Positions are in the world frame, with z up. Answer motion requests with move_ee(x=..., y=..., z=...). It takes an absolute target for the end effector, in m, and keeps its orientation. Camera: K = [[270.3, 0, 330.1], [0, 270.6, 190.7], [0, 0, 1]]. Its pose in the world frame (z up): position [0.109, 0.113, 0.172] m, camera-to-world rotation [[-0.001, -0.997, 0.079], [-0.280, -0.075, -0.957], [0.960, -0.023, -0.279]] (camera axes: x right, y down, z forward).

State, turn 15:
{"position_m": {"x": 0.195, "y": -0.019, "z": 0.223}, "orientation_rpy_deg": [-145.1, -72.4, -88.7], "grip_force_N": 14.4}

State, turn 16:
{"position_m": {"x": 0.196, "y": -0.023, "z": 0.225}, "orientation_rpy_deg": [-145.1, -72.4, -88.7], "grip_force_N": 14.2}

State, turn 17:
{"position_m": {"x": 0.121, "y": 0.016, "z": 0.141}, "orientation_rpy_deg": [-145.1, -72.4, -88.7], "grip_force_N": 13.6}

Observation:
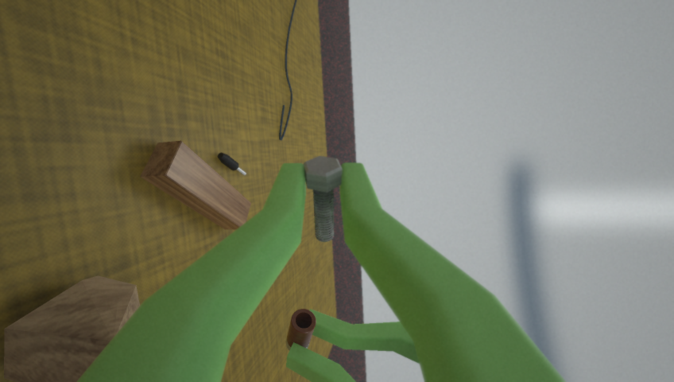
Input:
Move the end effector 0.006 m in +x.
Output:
move_ee(x=0.127, y=0.016, z=0.141)
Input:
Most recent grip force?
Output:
13.6 N
